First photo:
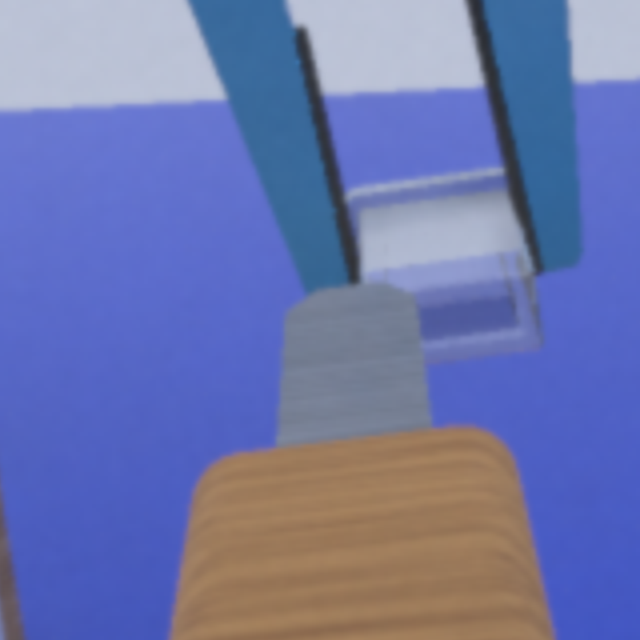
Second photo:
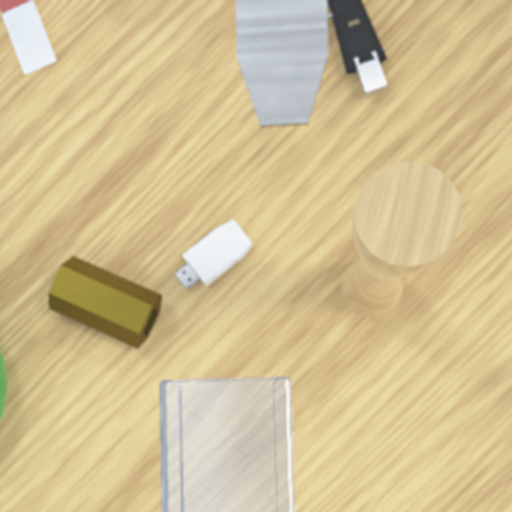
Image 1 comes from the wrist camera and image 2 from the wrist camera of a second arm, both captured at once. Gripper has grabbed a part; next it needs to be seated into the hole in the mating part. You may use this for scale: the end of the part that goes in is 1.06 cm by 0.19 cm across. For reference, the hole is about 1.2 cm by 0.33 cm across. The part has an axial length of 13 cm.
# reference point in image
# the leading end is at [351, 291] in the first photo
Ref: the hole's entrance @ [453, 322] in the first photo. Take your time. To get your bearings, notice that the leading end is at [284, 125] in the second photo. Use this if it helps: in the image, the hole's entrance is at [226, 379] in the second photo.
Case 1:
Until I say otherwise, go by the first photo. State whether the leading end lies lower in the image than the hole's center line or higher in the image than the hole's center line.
higher
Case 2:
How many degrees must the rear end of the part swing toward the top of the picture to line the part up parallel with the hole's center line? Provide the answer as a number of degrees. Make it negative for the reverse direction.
-1.2
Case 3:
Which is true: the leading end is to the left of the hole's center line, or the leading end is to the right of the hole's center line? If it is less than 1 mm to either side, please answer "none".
left
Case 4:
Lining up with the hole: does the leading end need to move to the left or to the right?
right
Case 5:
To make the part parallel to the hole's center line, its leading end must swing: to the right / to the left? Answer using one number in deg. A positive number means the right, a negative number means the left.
-0.4
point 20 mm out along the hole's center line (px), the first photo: [464, 383]
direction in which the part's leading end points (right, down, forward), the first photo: [0.03, -0.20, 0.98]
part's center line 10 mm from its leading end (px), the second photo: [282, 41]
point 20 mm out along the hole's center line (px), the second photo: [222, 225]
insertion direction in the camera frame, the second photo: [0.02, 1.00, -0.08]
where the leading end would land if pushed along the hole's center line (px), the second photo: [291, 373]
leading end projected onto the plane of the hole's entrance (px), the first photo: [347, 211]
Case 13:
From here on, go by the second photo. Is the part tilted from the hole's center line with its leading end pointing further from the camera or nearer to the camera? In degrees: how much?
further, 1.3 degrees
